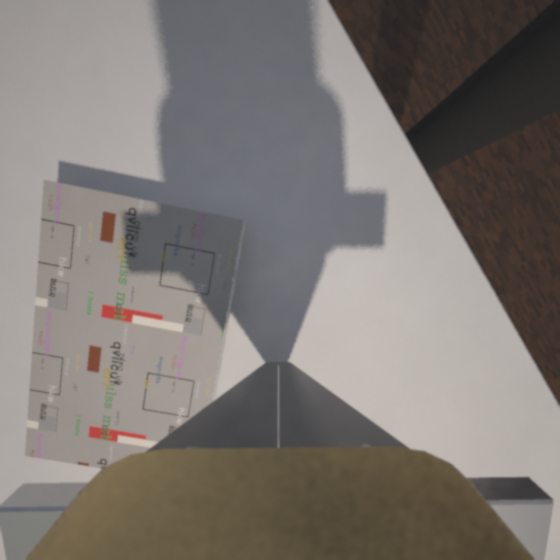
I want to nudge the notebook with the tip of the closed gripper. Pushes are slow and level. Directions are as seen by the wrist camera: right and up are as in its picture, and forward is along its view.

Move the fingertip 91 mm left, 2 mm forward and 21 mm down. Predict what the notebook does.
It slides, and turns clockwise by about 40° (seen from above).

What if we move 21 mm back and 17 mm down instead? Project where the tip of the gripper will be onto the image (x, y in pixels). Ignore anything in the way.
(277, 433)

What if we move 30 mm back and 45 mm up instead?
(277, 281)
